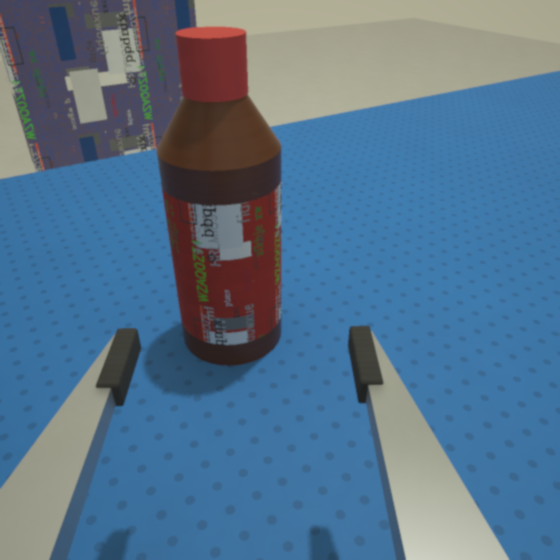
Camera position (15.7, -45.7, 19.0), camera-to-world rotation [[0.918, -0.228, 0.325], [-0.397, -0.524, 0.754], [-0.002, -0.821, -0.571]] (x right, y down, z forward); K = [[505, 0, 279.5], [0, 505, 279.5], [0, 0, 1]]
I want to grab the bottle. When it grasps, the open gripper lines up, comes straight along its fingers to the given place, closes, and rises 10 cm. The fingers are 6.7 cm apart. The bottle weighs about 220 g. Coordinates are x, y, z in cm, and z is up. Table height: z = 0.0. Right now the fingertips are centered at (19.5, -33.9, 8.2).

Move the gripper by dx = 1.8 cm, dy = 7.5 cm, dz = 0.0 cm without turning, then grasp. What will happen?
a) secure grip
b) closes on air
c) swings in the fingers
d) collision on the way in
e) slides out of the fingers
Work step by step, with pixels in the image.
Open fingertips: (148, 225) and (298, 224)
Their height above the table: 8.2 cm
Way in: clear.
The fingers overlap it by 0.5 cm from their tips.
They meet a corner or a slope.
That's too steep for friction to hold.
Answer: e

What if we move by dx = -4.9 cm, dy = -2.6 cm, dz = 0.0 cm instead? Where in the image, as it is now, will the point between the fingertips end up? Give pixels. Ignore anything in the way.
(94, 451)

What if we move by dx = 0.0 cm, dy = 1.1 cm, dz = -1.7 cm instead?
(235, 354)
